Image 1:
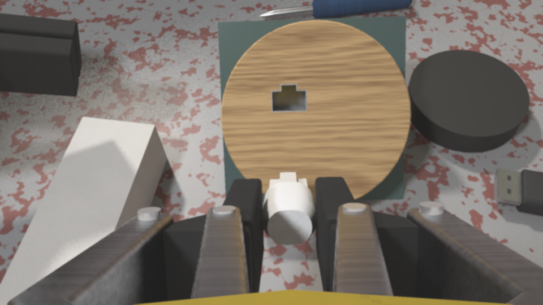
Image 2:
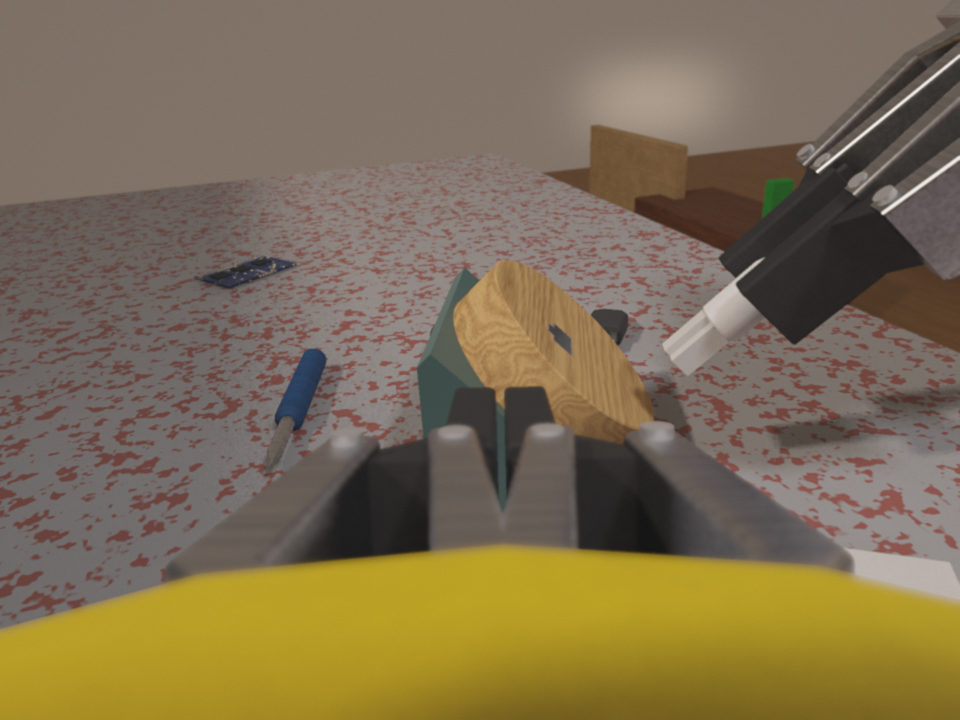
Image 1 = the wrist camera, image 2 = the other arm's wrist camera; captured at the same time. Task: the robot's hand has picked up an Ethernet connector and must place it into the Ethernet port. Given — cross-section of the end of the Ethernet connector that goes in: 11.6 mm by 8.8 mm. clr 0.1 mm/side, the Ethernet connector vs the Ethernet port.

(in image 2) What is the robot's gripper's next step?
Shift the Ethernet connector 25.8 mm toward the top of the picture and 8.8 mm nearer to the camera. Then push it straight in.
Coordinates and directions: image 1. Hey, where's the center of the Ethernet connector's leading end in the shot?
(288, 188)
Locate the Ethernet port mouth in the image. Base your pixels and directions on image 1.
(289, 101)
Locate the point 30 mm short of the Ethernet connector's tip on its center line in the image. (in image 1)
(289, 215)
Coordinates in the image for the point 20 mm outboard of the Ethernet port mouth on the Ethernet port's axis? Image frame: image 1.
(289, 105)
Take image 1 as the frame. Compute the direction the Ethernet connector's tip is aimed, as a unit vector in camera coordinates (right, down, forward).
[0.02, -0.17, 0.99]
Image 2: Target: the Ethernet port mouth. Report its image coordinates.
(562, 339)
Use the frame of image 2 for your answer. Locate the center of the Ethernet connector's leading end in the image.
(676, 360)
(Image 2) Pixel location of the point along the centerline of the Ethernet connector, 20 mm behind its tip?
(732, 313)
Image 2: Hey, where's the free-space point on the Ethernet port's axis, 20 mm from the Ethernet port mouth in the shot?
(613, 292)
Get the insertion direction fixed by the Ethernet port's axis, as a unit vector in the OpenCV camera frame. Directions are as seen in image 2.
[-0.66, 0.65, 0.38]
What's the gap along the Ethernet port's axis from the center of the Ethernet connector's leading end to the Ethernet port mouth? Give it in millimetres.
18.3 mm
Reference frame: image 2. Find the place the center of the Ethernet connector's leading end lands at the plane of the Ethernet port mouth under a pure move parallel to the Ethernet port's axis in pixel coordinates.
(628, 399)
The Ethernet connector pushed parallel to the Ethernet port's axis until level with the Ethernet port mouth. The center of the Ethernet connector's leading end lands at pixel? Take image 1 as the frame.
(288, 176)
